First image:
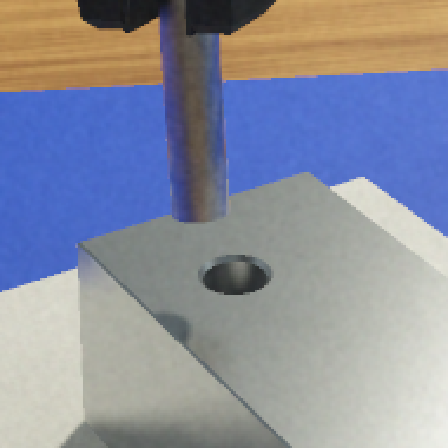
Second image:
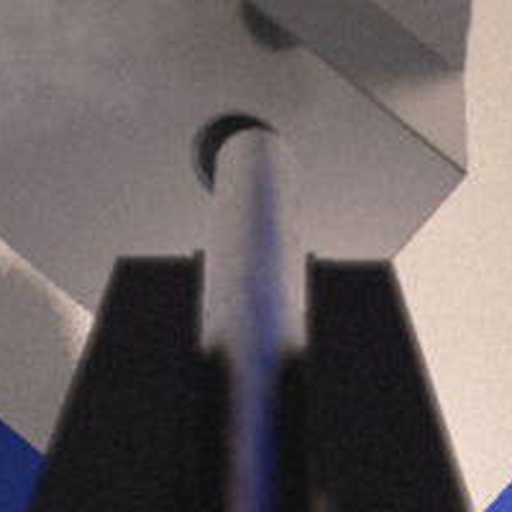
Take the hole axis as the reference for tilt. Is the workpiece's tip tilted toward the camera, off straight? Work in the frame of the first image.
Yes.
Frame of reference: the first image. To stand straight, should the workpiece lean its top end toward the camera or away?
toward
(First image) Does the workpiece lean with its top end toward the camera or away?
away
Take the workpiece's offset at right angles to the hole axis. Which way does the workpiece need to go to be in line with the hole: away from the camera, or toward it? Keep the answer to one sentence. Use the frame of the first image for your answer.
It needs to go away from the camera.
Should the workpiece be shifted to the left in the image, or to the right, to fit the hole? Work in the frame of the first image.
It should be shifted to the right.
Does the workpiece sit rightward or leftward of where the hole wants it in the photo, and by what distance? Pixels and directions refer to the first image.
Leftward, 4.5 mm
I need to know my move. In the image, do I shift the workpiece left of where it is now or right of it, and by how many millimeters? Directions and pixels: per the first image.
Right of it, 4.5 mm
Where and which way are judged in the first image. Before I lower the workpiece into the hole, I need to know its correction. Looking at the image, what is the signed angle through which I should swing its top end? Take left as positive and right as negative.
-3°
